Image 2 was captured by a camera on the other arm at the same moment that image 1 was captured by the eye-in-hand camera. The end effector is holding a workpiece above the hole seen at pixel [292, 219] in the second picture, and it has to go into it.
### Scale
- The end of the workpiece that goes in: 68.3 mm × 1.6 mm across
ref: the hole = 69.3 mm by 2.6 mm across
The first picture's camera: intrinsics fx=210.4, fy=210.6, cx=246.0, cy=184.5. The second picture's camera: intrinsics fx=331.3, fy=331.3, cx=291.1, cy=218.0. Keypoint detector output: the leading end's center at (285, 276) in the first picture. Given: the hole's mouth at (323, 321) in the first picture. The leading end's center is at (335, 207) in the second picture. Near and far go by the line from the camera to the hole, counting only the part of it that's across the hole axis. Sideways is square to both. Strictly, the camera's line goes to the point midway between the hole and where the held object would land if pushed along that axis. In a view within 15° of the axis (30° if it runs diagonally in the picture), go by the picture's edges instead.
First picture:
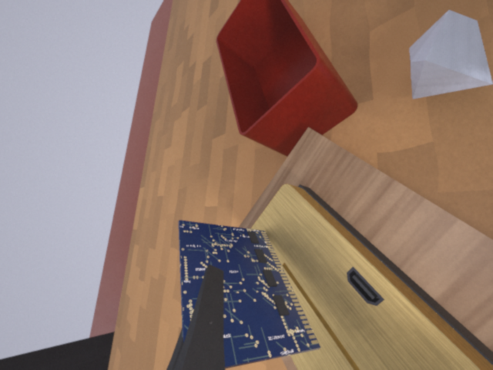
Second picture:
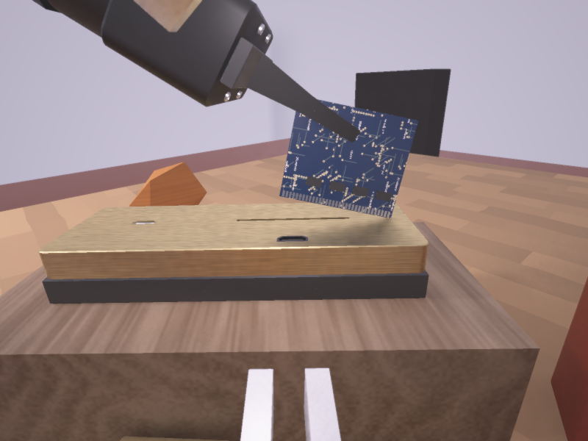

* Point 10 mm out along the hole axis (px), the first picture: (313, 327)
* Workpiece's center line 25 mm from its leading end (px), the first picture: (246, 276)
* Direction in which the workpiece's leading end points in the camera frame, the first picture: [0.87, 0.20, 0.45]
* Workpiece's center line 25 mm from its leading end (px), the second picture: (345, 166)
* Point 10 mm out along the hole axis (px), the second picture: (292, 203)
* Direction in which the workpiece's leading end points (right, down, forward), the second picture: [-0.20, 0.95, 0.24]
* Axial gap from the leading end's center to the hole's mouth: 0.77 cm
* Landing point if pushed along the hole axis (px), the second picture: (334, 219)
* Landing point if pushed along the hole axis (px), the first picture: (293, 275)

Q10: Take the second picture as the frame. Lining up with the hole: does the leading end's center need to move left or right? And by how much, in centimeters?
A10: 2.56 cm left

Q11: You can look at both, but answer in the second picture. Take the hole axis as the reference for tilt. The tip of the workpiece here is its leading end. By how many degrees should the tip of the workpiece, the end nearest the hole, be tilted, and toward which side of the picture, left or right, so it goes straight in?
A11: 12° to the right

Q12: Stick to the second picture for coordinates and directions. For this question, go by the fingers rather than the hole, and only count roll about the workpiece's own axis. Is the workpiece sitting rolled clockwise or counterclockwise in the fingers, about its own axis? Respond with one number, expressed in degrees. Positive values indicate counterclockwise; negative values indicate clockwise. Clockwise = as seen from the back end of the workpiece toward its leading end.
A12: -1

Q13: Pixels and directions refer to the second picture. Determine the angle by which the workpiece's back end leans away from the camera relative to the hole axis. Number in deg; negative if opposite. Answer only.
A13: 9

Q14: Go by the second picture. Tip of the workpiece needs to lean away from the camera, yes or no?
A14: Yes

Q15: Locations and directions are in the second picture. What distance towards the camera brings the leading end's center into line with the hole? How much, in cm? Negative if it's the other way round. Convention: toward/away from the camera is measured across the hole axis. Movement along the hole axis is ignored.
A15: -0.03
